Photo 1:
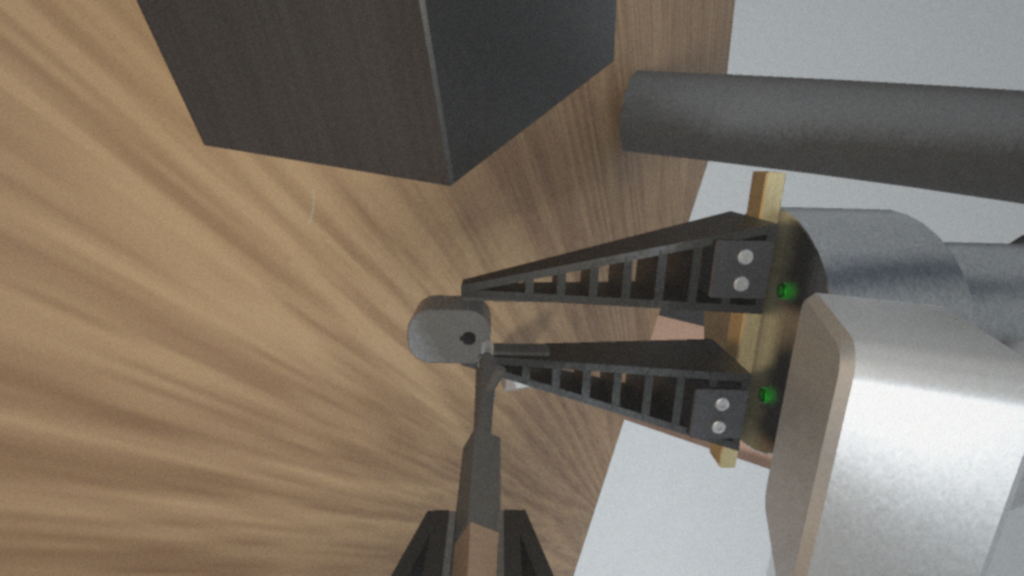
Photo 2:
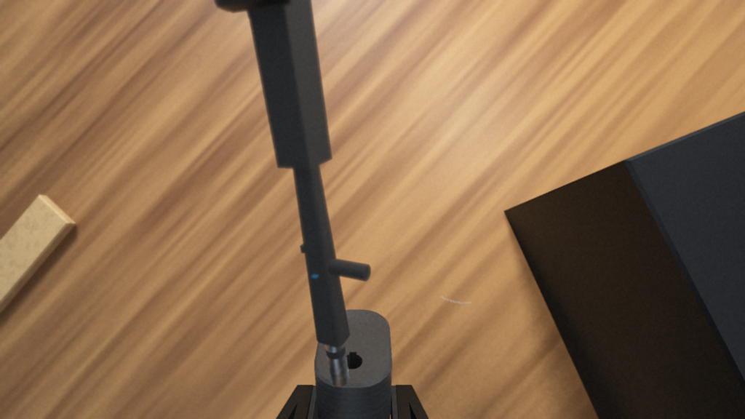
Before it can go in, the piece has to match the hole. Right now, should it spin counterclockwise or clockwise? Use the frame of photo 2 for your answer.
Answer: counterclockwise

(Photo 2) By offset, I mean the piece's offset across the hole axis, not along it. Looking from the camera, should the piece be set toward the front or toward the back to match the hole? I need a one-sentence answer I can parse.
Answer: It should be set toward the back.

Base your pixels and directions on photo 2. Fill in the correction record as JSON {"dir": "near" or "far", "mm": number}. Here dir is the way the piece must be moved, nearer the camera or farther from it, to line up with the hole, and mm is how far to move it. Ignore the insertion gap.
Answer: {"dir": "far", "mm": 5.5}

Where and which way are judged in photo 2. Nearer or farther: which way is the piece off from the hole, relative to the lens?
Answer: Nearer

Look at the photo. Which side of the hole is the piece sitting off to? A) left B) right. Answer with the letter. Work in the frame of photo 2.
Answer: A

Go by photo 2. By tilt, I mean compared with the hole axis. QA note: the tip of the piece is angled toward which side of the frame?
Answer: Right

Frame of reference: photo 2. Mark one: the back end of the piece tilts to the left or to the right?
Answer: left

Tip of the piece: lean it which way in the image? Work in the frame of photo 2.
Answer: Left
